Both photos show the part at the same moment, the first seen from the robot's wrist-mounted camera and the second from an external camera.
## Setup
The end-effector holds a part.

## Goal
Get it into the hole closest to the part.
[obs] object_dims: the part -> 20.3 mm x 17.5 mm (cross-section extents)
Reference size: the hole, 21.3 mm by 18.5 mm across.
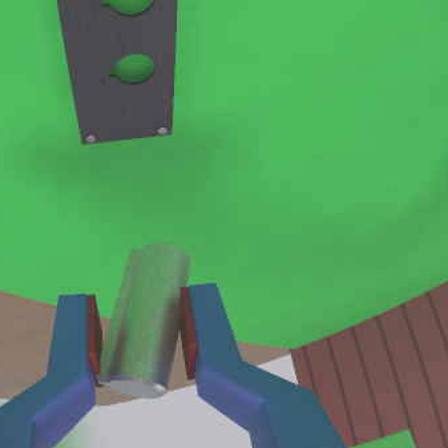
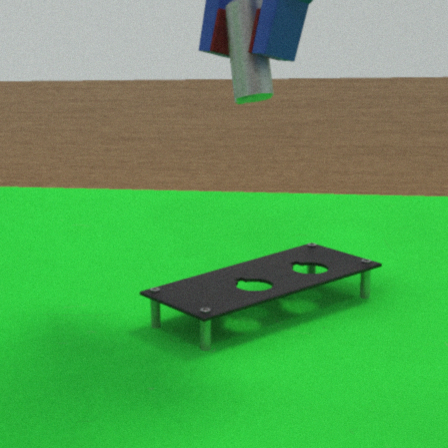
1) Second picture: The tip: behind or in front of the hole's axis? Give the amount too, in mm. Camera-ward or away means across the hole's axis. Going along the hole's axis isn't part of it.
behind, 1.0 mm
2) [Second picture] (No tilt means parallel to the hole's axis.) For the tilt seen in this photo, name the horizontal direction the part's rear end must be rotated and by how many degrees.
Right, 7°
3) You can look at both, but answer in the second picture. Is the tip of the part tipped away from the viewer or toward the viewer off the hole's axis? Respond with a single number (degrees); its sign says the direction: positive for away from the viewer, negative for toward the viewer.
-20
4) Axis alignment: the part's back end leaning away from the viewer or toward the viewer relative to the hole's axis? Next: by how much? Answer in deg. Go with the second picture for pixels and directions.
away, 20 degrees
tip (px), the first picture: (165, 256)
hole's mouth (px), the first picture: (135, 70)
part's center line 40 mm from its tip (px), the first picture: (140, 368)
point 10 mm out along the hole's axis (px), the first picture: (137, 84)
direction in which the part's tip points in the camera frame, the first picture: [0.20, -0.66, 0.72]
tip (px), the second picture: (255, 99)
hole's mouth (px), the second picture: (254, 284)
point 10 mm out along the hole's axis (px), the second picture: (254, 265)
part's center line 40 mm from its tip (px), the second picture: (245, 15)
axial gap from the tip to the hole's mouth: 92.2 mm
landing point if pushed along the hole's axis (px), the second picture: (253, 283)
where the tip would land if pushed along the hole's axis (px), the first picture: (132, 69)
